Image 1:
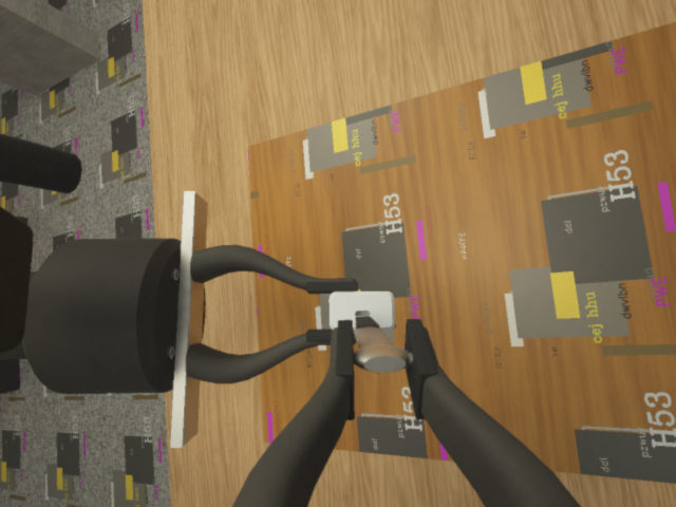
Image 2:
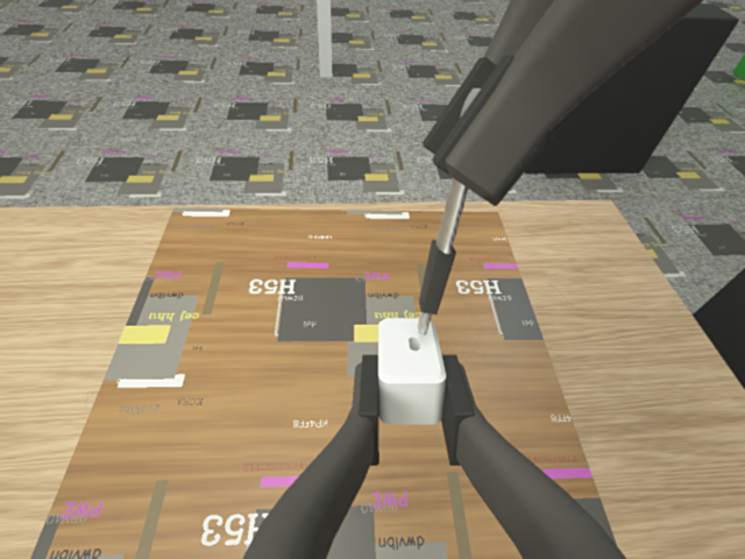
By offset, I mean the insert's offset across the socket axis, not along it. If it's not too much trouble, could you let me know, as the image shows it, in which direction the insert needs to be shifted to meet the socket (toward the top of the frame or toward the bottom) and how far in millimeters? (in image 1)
Toward the top of the frame, 2 mm
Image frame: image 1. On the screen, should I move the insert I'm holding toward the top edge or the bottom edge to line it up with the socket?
top
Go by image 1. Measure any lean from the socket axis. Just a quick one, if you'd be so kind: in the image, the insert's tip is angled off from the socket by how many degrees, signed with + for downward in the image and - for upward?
-11°
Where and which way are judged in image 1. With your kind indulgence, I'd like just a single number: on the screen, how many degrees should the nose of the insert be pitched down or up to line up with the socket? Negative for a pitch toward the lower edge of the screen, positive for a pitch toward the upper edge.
-11°
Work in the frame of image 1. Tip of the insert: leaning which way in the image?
Left
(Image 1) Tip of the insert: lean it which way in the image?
Right
